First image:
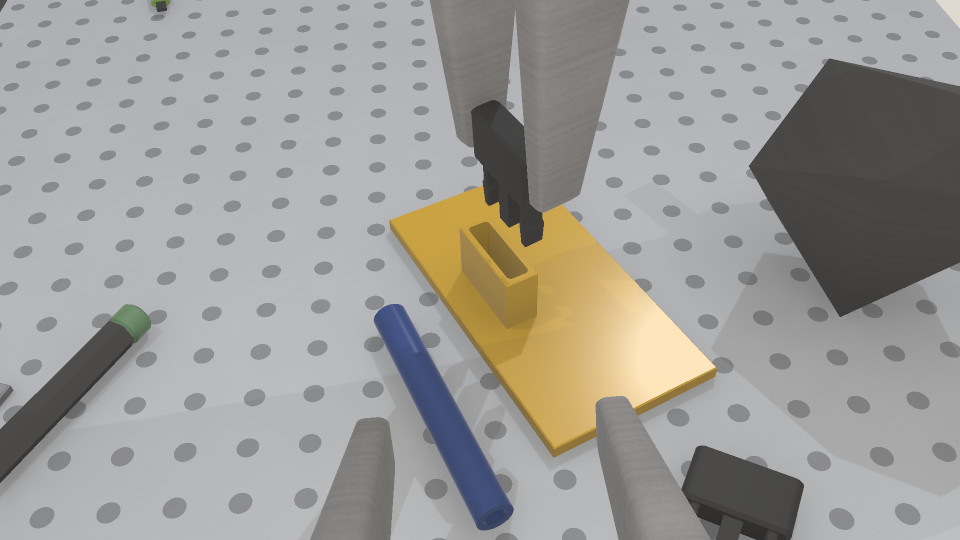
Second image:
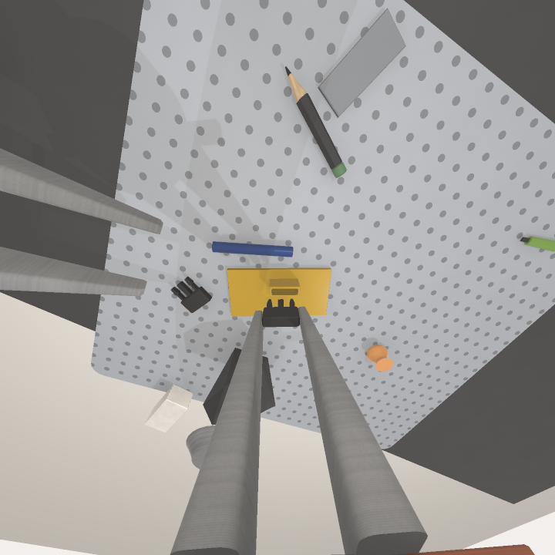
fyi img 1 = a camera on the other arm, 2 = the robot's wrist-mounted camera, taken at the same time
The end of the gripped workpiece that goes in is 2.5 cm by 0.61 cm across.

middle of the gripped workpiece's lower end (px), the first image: (513, 219)
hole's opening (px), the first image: (497, 249)
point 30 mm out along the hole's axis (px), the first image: (496, 173)
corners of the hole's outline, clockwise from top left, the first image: (467, 228), (487, 220), (529, 271), (508, 280)
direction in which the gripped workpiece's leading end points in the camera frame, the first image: [0.05, 0.65, 0.75]
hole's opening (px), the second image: (284, 291)
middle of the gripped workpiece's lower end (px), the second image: (280, 301)
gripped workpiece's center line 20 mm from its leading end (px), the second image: (280, 313)
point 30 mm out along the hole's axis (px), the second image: (287, 308)
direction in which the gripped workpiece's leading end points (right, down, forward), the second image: [0.01, -0.35, 0.94]
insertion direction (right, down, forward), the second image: [-0.03, -0.40, 0.92]
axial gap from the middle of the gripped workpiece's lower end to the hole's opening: 14.6 mm
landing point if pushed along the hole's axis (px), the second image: (280, 294)
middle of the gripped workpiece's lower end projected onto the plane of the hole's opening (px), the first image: (513, 255)
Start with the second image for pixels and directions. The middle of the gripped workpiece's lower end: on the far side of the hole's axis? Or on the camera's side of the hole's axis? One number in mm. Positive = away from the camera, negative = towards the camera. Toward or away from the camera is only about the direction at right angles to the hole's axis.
2.2
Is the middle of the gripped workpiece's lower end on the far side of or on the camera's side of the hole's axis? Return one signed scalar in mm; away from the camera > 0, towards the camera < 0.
2.2
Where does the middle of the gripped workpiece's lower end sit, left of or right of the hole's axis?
left
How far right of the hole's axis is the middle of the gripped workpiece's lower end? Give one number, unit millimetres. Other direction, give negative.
-4.9
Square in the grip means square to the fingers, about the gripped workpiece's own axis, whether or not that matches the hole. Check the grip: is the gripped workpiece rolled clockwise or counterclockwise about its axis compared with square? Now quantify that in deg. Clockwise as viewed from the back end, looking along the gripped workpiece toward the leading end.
3° clockwise
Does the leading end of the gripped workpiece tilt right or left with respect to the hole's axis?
right
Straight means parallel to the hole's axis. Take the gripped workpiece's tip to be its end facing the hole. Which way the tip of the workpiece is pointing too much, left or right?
It points too much to the right.
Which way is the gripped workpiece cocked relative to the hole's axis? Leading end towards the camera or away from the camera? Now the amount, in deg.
4° away
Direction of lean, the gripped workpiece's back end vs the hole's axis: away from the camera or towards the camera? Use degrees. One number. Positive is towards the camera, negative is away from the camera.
4
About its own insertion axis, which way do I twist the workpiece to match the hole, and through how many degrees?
Clockwise, through 2 degrees.
